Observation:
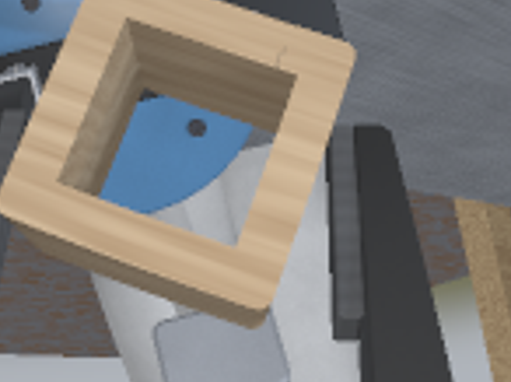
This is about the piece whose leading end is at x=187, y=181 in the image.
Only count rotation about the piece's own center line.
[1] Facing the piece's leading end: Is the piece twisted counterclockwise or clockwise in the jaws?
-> counterclockwise

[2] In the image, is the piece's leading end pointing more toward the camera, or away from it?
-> away

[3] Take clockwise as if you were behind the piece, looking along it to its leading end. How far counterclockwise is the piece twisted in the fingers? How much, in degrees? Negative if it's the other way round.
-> -18

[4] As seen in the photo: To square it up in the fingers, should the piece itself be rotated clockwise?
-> no

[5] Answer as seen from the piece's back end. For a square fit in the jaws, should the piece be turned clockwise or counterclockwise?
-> counterclockwise
